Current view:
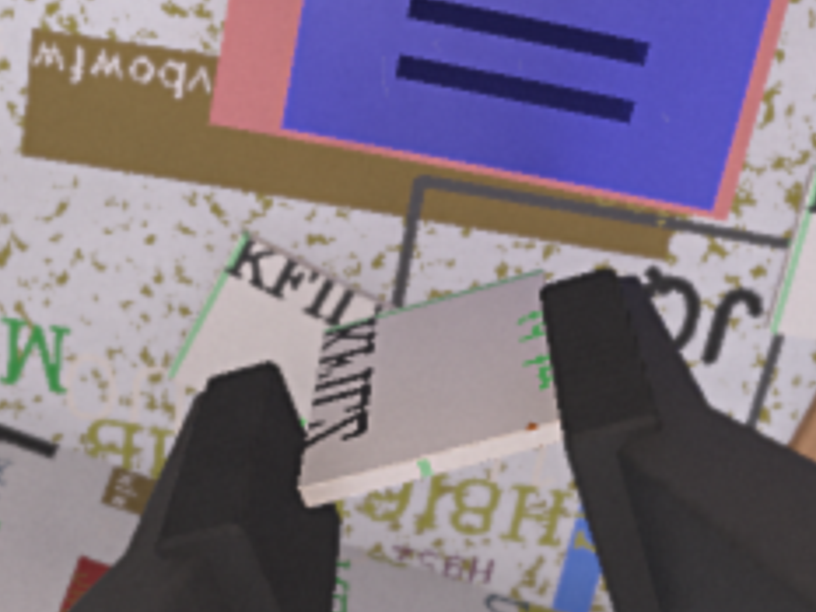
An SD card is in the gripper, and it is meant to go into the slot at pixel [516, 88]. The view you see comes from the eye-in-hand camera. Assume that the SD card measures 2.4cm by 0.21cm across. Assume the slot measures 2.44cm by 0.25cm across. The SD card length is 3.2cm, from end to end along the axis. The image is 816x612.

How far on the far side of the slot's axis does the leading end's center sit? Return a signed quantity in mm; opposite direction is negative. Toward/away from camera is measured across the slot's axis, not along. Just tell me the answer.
22.5
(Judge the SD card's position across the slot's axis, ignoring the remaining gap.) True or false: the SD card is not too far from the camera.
False
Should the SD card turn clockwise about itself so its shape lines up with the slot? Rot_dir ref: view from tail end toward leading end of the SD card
yes
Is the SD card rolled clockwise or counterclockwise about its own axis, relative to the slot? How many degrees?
counterclockwise, 28 degrees
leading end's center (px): (435, 306)
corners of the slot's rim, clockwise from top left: (399, 54), (635, 101), (629, 123), (394, 77)
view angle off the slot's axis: 16 degrees
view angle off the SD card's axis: 25 degrees
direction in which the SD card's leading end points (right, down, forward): [0.00, -0.40, 0.91]
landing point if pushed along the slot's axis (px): (435, 298)
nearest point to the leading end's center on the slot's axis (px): (517, 94)
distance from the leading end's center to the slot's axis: 24.6 mm
